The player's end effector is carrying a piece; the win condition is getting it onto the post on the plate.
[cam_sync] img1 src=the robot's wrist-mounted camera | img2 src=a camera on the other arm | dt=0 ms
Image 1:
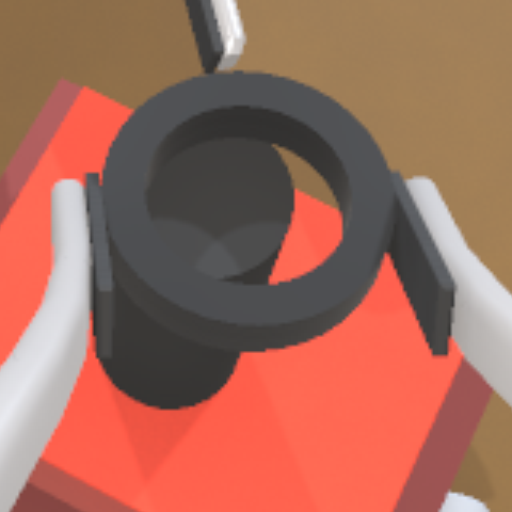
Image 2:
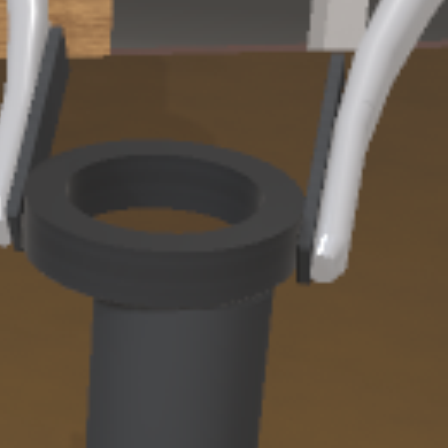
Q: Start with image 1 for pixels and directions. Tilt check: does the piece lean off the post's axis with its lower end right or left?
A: right

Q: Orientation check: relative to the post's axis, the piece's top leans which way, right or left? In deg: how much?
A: left, 3°

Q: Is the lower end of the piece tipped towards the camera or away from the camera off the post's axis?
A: towards

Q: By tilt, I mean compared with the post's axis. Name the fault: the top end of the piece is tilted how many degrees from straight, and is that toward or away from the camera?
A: 6 degrees away from the camera

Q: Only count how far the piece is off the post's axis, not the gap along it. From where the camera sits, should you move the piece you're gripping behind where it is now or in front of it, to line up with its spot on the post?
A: Behind

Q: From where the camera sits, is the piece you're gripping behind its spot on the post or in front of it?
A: In front

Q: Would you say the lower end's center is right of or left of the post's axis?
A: right

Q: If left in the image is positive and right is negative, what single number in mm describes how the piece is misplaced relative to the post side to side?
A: -5.0 mm
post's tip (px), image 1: (205, 194)
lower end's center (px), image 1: (241, 222)
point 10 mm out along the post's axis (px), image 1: (214, 159)
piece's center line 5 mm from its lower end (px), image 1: (246, 201)
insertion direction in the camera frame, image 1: [0.00, 0.44, 0.90]
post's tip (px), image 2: (184, 279)
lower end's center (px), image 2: (160, 247)
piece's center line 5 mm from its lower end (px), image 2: (163, 208)
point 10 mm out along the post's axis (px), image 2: (191, 195)
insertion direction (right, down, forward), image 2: [-0.05, 0.87, 0.48]
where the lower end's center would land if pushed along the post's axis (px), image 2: (159, 264)
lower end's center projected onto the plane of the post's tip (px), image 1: (239, 229)
